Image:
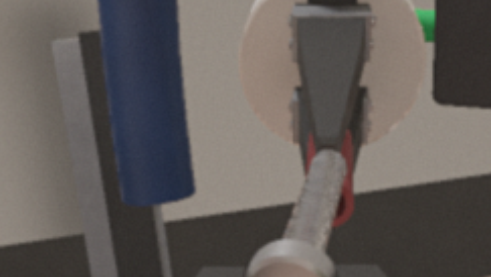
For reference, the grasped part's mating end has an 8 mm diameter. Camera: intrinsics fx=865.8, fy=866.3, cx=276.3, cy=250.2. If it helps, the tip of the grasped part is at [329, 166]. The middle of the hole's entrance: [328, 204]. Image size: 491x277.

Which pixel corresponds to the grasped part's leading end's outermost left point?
[311, 165]
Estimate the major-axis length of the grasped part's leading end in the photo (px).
35
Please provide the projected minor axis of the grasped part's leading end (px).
32
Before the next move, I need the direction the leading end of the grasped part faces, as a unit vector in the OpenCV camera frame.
[0.17, -0.47, 0.87]
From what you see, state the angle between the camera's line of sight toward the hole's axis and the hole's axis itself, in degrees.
25
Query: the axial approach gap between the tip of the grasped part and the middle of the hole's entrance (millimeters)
21.3
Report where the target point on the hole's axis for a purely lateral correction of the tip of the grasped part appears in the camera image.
[327, 243]
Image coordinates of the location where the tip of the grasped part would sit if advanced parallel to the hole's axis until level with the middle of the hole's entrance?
[330, 132]
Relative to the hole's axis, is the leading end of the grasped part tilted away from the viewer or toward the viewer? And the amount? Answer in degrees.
0°
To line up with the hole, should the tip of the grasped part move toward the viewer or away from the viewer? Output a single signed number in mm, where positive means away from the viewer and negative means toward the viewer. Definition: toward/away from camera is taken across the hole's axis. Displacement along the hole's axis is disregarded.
19.0
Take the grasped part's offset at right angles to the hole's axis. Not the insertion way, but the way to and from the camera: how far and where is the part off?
19.0 mm too close to the camera
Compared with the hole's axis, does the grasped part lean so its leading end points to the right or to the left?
Right
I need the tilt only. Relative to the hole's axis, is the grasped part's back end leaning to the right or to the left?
Left
